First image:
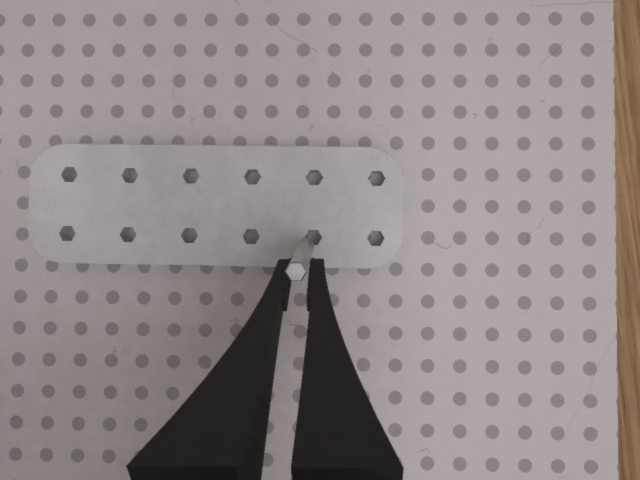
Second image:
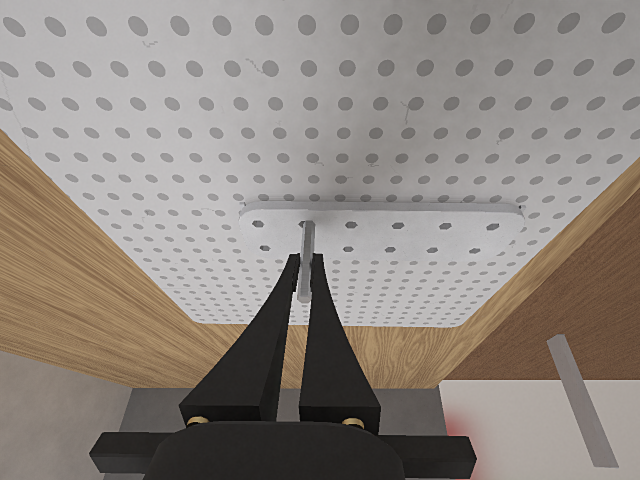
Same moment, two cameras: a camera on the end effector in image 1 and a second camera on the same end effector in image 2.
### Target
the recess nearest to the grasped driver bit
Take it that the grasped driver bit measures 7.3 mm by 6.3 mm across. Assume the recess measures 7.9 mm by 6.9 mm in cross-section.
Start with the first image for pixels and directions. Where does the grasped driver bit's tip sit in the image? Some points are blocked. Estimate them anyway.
(306, 244)
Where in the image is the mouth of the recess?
(313, 237)
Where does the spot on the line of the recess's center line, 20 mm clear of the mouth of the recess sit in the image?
(311, 235)
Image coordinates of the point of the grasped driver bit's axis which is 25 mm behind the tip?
(302, 255)
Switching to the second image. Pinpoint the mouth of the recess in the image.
(304, 224)
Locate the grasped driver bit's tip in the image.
(309, 223)
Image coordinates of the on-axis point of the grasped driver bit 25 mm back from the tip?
(307, 255)
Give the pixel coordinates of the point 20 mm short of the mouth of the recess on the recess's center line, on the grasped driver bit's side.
(302, 252)
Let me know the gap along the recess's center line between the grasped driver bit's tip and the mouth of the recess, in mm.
2
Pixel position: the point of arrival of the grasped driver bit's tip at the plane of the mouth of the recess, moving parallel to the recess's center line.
(309, 221)
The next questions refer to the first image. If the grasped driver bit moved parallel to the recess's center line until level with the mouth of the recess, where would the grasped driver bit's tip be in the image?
(306, 244)
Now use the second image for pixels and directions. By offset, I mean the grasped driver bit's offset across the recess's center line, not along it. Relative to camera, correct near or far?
Far
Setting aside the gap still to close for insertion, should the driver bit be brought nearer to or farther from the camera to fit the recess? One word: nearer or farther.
farther
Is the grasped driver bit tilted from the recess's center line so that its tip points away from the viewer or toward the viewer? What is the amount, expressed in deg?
11° away
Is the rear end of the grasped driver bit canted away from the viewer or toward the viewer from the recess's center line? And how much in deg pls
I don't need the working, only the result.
11° toward
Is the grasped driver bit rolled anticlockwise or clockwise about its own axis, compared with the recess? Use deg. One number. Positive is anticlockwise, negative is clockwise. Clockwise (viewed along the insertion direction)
1
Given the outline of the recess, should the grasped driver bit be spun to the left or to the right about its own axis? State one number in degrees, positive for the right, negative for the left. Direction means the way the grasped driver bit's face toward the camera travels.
1
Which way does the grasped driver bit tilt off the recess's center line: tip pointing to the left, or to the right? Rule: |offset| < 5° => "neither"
neither
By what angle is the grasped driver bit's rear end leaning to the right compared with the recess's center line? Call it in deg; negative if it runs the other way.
-1
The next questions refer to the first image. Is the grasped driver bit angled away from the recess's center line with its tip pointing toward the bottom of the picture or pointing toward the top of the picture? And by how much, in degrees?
11° up
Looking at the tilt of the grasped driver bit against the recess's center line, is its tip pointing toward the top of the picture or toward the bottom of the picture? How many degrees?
11° up
